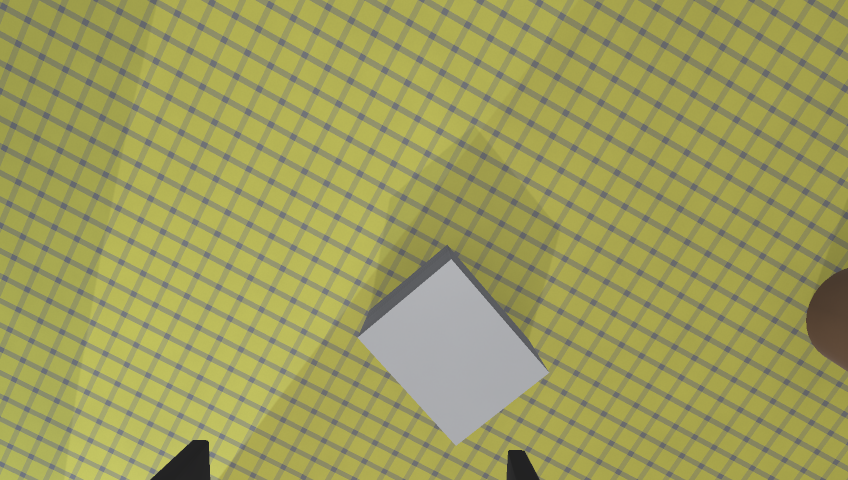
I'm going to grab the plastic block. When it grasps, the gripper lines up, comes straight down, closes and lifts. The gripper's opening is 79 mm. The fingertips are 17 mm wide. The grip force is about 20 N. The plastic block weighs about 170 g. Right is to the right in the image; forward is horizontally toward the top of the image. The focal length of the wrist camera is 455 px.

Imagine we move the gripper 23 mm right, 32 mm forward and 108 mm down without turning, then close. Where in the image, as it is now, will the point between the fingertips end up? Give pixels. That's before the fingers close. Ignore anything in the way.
(436, 272)

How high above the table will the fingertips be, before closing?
31 mm

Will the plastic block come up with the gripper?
No.

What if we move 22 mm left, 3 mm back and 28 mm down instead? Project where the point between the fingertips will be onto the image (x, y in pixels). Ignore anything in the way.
(305, 425)

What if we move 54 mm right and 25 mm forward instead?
(565, 384)

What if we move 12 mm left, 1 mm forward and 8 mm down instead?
(318, 452)
